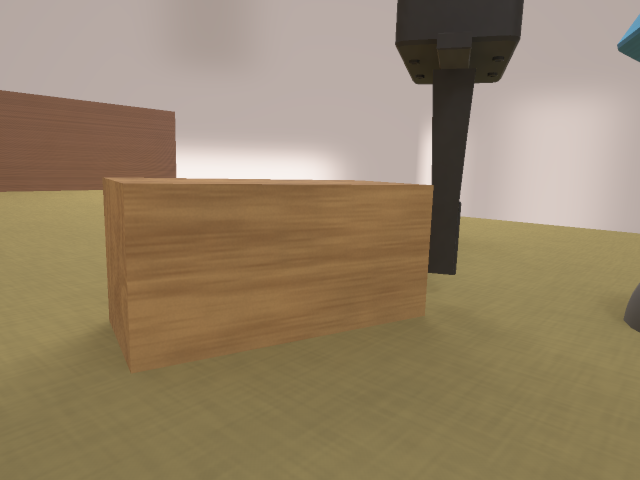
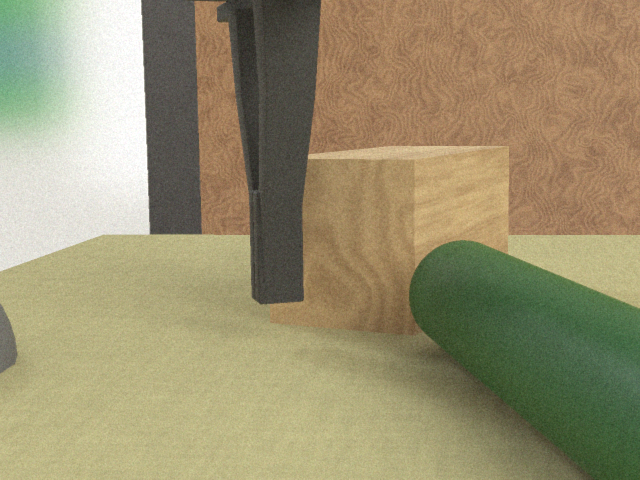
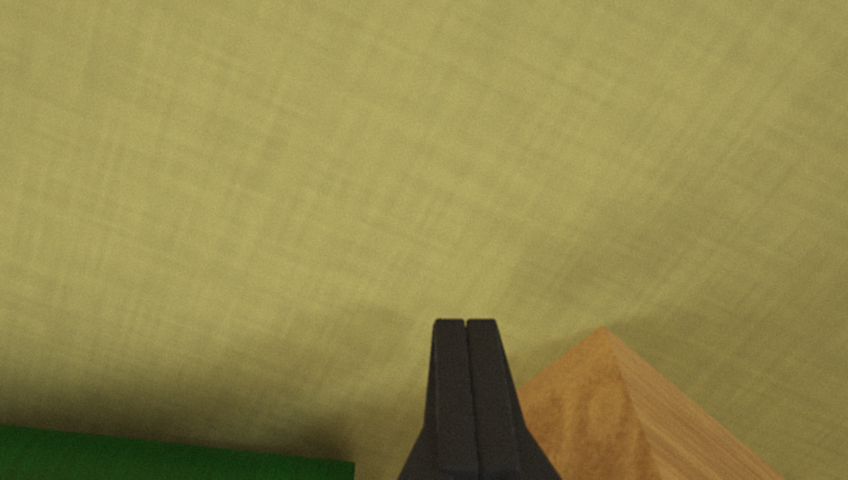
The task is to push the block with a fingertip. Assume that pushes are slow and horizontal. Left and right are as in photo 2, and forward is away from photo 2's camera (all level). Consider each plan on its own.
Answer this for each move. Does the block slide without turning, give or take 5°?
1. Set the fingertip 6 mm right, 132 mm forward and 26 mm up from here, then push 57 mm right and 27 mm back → No.
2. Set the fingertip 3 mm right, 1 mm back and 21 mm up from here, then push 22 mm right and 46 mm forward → Yes.
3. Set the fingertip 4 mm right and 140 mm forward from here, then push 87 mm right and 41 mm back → No.
